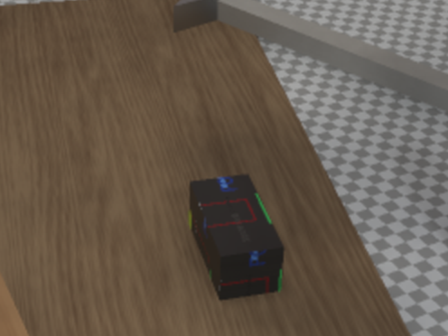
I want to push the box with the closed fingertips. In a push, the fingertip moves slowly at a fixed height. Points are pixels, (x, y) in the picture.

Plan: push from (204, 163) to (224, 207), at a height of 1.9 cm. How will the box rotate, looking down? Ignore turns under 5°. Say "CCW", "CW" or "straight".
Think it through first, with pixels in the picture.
In the picture, it goes mostly down.
The center of mass is at (234, 235). Projected to the push's height, it's at (234, 229).
The push's line passes through the center of mass.
Pushing down, through the center of mass, slides it with almost no turn.
Answer: straight
